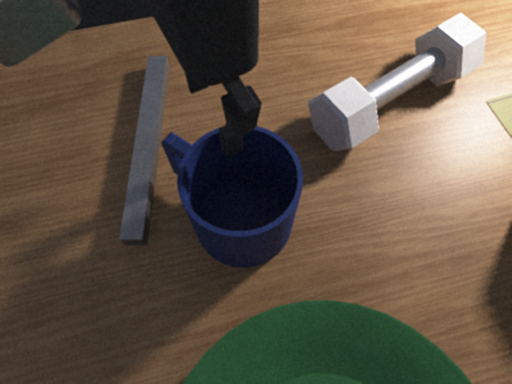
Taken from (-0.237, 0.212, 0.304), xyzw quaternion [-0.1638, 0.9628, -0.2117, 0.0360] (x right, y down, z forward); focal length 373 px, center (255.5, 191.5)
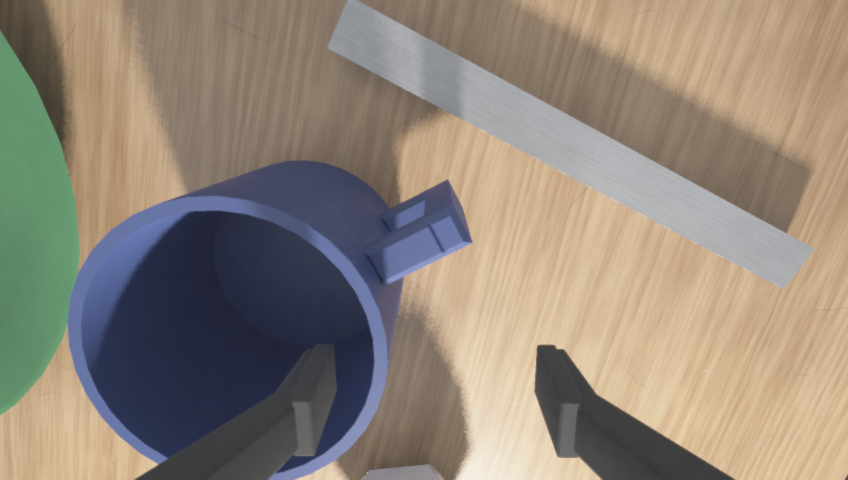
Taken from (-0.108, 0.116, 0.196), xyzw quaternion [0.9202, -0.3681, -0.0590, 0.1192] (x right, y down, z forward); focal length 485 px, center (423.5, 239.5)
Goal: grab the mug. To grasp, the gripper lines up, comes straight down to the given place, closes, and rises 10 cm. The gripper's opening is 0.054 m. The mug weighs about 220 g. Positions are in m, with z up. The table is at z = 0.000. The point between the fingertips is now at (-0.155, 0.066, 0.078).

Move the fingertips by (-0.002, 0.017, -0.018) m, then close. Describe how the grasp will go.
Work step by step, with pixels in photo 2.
Open fingertips: (301, 303) and (479, 304)
Their height above the table: 0.060 m
Way in: clear.
The fingers overlap it by 0.022 m from their tips.
Width at the pads: 0.005 m
Once gripped, the pads press on it about 5° from head-on.
Weight: about 220 g
Center of mass: (297, 281), 0.035 m horizontally from the middle of where it's gripped
The pads can hold that.
Answer: It's held firmly, and lifts cleanly.

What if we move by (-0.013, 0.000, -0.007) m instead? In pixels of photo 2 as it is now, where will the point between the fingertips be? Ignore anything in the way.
(402, 382)

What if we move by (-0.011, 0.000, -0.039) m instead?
(411, 330)

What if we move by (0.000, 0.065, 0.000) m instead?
(252, 194)

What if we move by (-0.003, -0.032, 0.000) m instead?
(506, 447)

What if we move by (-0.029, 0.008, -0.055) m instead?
(366, 327)

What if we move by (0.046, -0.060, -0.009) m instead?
(690, 389)

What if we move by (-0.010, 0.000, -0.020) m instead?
(410, 355)
